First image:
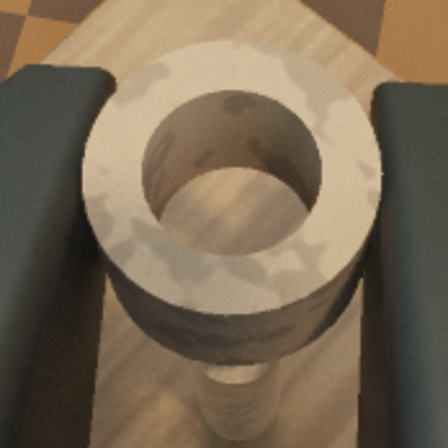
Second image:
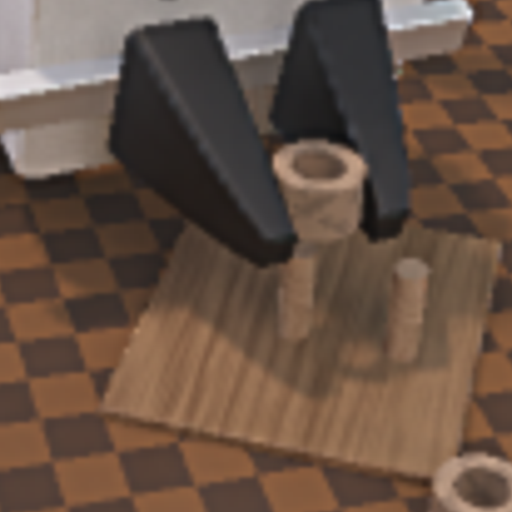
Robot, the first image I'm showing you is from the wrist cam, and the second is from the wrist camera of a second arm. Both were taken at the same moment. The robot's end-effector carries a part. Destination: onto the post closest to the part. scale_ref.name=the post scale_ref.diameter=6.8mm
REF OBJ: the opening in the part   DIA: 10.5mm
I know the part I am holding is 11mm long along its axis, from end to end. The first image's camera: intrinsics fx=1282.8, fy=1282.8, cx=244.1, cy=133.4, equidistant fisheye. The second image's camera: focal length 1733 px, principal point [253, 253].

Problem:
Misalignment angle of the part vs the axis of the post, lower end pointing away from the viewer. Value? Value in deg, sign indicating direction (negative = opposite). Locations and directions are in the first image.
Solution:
0
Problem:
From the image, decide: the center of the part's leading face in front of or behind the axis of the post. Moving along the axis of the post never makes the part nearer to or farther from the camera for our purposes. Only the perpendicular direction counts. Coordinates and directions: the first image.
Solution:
behind
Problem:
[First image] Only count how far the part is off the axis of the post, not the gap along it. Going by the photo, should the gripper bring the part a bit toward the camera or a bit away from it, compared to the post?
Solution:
A bit toward the camera, 3.8 mm.
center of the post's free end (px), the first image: [235, 338]
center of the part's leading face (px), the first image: [235, 240]
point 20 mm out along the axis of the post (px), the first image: [228, 241]
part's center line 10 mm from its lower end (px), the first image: [232, 180]
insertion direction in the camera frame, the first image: [0.01, 0.43, 0.90]
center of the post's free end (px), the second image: [300, 248]
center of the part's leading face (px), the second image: [314, 216]
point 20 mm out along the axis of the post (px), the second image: [309, 162]
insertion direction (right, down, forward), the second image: [-0.06, 0.81, 0.59]
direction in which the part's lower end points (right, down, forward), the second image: [-0.06, 0.81, 0.59]
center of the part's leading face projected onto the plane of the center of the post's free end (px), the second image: [309, 258]
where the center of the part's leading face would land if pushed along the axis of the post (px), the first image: [237, 288]
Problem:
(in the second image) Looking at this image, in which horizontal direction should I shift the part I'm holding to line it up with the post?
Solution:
To the left.
